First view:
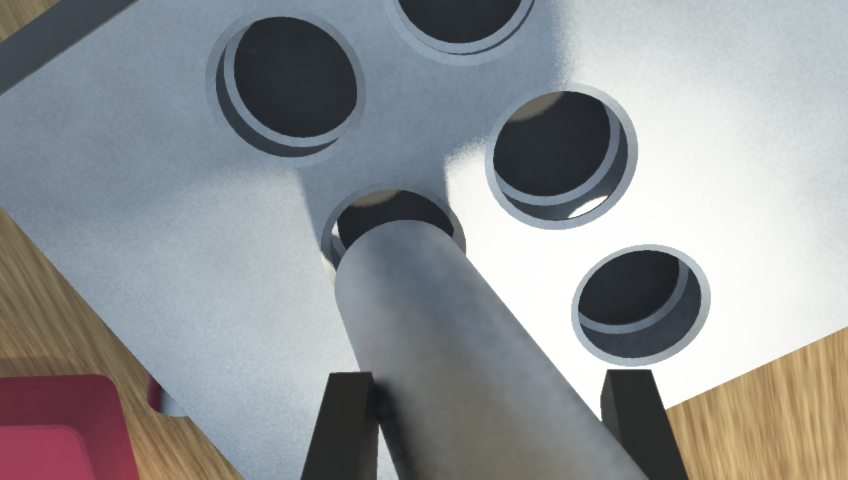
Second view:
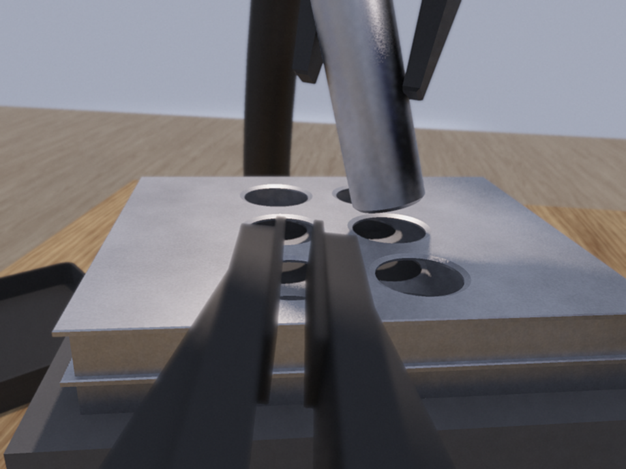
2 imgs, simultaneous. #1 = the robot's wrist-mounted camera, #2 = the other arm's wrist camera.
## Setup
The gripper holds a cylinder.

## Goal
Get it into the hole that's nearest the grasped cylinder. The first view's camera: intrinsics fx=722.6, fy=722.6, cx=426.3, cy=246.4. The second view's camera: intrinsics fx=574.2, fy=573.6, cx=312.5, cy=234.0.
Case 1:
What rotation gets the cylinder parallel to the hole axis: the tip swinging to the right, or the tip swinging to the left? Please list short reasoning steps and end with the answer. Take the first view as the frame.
Tip at [399, 279]
50 mm back along its center line: [474, 413]
If it were straight, that would be at [391, 425]
The difference has a component of 82.8 px to the right
At about 6.43 px/mm, that's 82.8 / 6.43 = 12.9 mm
Its rear end leans asin(12.9 / 50) = 15° that way, so its tip points to the left
=> Right

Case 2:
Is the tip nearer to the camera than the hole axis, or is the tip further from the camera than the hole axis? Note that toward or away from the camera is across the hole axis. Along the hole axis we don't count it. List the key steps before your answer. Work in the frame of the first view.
The first view: tip at [399, 279], hole at [393, 251]
The second view: tip at [389, 203], hole at [389, 227]
Let g be the gap along the axis, d the offset away from the first view's camera, and s the offset to the right in the first view
s ≈ 1.7 mm
In the first view it looks 6.1 mm out along the axis: 0.42 g + 0.91 d - 0.01 s = 6.1
In the second view it looks 9.6 mm out along the axis: 0.94 g + 0.33 d + 0.12 s = 9.6
Solving: g = 9.1 mm, d = 2.5 mm
=> Further

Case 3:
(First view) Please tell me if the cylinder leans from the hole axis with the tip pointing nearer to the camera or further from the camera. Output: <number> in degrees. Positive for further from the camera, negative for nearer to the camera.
2

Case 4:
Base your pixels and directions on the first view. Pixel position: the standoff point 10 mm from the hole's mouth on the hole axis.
[392, 270]

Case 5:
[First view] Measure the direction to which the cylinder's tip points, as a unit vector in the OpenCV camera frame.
[-0.27, -0.38, 0.89]

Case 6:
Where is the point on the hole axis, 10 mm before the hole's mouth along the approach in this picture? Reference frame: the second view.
[391, 203]

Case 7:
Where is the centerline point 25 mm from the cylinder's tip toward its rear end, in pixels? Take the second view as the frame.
[377, 141]

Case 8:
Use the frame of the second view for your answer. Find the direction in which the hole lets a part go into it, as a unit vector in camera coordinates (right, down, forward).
[-0.03, 0.93, 0.37]

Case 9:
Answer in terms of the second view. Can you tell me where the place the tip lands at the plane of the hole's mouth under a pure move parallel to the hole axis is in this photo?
[387, 224]

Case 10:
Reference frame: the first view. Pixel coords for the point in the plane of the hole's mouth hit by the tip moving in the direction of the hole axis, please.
[400, 261]

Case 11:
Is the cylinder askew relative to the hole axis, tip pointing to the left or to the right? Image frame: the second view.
Right

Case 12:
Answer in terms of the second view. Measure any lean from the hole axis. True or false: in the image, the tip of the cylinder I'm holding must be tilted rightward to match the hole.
False
